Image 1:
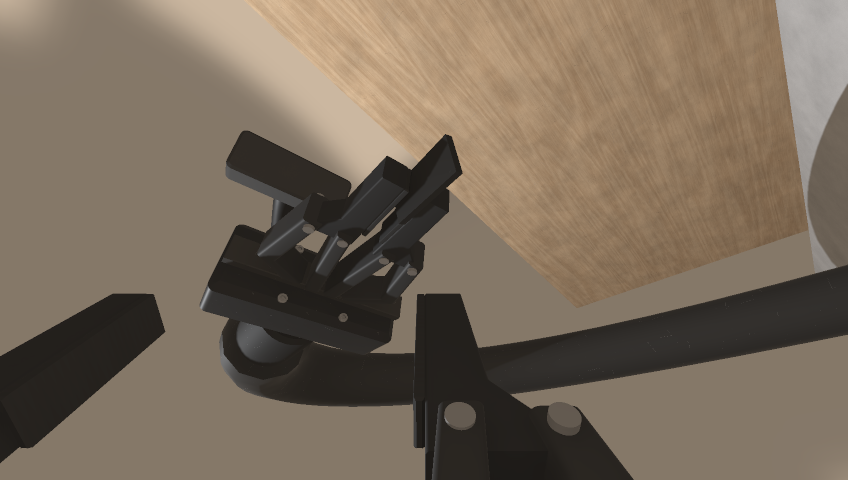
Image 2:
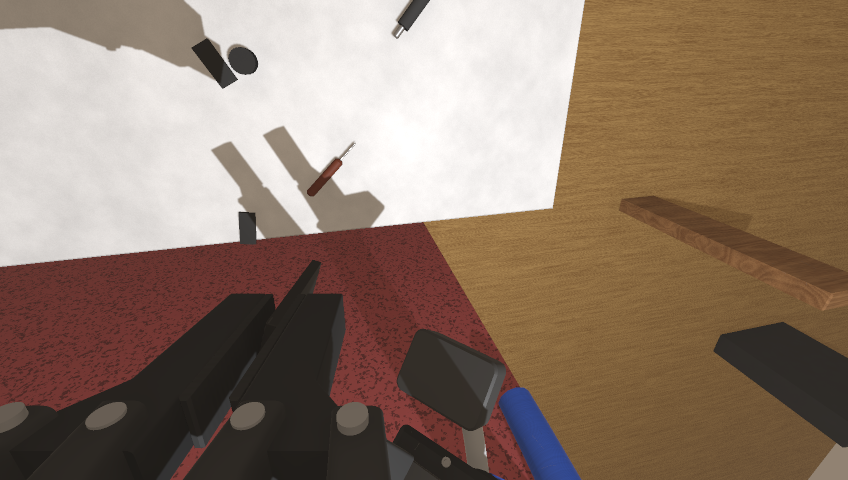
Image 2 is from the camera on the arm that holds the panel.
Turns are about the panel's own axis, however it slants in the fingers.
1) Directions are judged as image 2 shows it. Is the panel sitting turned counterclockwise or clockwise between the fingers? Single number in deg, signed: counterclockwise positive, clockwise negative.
-20

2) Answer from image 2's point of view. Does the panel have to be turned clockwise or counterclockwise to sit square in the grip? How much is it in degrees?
20° counterclockwise

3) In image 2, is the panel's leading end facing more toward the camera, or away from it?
Away

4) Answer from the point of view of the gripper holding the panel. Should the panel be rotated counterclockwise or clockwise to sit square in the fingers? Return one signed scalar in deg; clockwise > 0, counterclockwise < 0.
-20

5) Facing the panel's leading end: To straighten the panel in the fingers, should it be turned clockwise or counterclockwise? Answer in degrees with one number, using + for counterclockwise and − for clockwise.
-20
